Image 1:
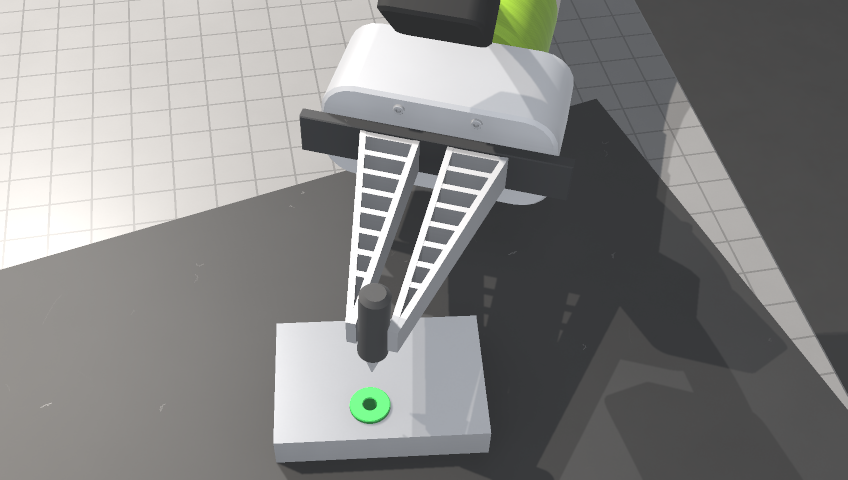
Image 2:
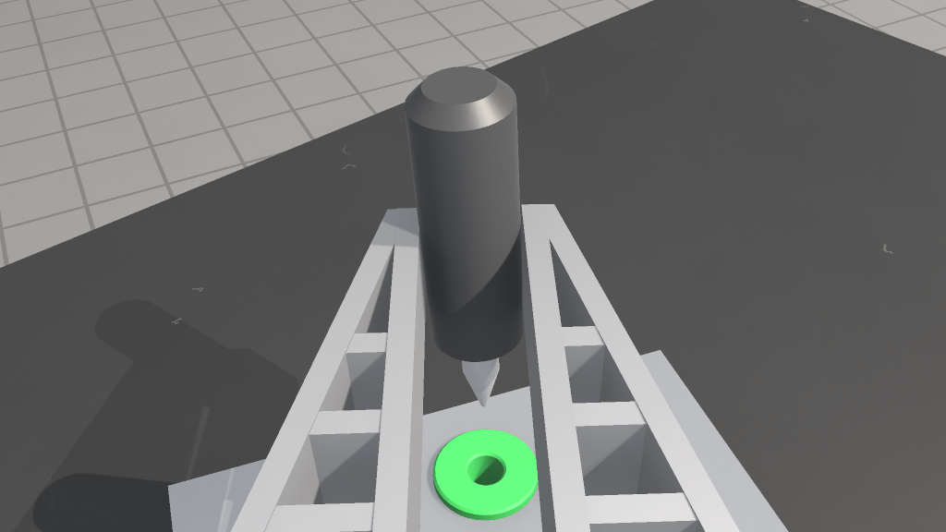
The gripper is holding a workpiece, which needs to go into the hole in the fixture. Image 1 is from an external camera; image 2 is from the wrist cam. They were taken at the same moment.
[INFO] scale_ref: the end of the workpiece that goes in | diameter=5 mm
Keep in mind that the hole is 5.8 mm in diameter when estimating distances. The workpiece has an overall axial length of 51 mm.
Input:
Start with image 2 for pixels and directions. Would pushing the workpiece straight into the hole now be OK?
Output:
Not yet. Tilt the workpiece's back end 2 deg right, pivoting on its tip. Shift the workpiece 3.3 mm farther from the camera. Then slide it straight in.
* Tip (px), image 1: (371, 371)
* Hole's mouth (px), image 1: (370, 403)
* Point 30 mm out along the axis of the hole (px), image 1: (369, 362)
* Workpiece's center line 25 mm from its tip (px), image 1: (373, 334)
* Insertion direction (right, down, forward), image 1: [-0.02, 0.66, 0.75]
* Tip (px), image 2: (483, 404)
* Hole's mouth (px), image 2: (485, 468)
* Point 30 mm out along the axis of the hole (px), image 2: (482, 332)
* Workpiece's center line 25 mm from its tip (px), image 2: (473, 271)
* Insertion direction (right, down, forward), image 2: [0.02, 0.76, 0.64]
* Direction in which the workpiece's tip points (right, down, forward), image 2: [0.06, 0.76, 0.64]
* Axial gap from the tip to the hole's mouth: 18.9 mm
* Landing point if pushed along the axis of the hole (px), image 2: (485, 486)
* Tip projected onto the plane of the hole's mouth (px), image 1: (372, 397)
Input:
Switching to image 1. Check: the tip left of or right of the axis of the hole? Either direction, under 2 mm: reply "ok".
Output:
ok
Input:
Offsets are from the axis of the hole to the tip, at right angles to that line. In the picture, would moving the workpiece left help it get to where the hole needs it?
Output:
Yes
